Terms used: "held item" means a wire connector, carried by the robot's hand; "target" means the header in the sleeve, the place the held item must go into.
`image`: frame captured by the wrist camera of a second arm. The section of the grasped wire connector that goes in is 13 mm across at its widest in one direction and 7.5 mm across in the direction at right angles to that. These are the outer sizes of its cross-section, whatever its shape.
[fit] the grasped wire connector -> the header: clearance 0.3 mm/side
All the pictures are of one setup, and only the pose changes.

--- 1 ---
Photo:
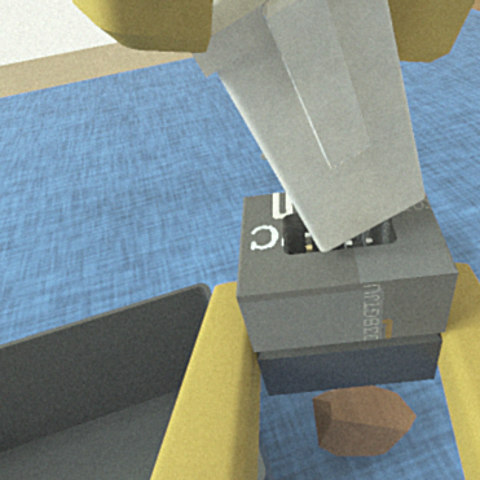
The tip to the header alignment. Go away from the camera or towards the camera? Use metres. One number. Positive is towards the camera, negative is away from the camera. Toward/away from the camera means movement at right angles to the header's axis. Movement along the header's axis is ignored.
-0.001

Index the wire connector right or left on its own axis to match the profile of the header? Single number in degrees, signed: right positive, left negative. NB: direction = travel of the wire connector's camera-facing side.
-14

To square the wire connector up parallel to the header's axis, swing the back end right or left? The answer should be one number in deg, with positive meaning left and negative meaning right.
-15

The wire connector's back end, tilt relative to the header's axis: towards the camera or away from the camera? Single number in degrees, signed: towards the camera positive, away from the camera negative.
12

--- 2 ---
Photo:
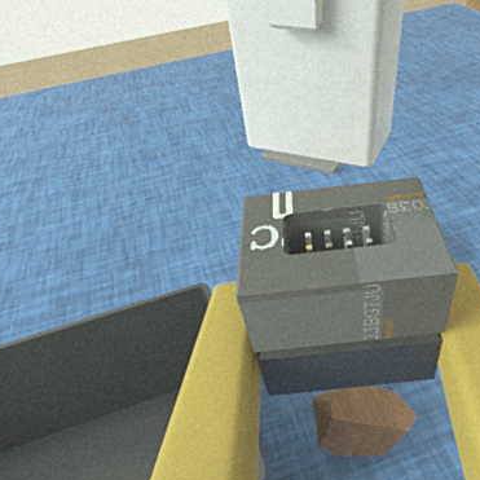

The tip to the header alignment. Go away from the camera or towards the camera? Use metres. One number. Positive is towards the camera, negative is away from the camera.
-0.001

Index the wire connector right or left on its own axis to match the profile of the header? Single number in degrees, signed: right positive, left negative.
25

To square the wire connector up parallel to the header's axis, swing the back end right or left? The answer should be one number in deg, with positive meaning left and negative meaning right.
3

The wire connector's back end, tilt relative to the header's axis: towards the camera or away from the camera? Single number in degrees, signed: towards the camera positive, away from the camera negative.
1
